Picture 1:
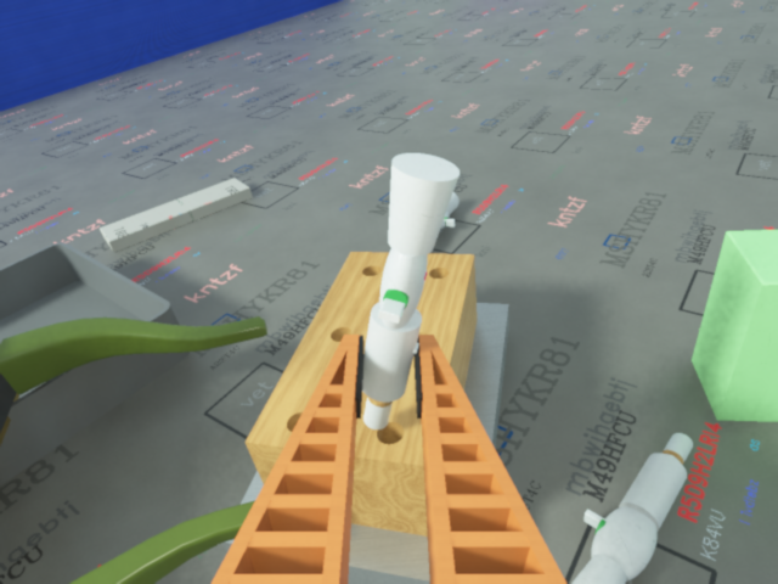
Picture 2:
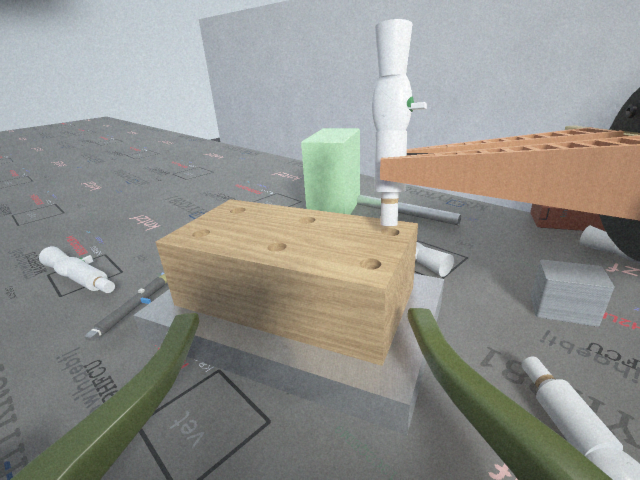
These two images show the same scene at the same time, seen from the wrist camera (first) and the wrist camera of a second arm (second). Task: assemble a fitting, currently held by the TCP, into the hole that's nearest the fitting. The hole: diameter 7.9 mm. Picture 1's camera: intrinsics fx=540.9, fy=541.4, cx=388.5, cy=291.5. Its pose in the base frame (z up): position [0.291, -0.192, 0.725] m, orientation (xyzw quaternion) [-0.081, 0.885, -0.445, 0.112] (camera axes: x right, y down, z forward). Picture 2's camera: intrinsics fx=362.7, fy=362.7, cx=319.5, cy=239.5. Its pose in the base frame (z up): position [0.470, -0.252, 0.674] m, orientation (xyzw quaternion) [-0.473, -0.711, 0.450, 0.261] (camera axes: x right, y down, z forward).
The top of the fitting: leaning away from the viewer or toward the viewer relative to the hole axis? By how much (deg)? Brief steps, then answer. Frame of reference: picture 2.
If it were straight, the fitting would be seen about 65° from end-on
It's seen about 81° from end-on
Its top leans 81 - 65 = 16° away from the viewer, so its tip points toward the viewer
Answer: away, 16 degrees
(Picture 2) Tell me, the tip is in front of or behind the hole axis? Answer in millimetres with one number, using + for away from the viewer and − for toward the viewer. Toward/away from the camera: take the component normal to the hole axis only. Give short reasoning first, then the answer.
Picture 2: tip at (389, 224), hole at (390, 232)
Picture 1: tip at (376, 420), hole at (390, 433)
Let g be the gap along the axis, d the offset away from picture 2's camera, and s the offset to the right in picture 2
s ≈ -0.7 mm
In picture 2 it looks 3.0 mm out along the axis: 0.9 g + 0.44 d = 3.0
In picture 1 it looks -3.3 mm across the axis (right is positive): 0.99 d - 0.15 s = -3.3
Solving: g = 5.0 mm, d = -3.4 mm
Answer: -3.4
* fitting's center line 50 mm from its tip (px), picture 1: (405, 271)
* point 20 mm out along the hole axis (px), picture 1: (380, 383)
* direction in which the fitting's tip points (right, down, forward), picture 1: [-0.15, 0.81, 0.57]
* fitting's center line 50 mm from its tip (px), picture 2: (391, 98)
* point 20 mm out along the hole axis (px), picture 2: (392, 187)
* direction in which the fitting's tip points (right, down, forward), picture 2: [0.02, 0.98, 0.20]
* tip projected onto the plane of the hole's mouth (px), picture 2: (388, 235)
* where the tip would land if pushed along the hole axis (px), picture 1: (378, 432)
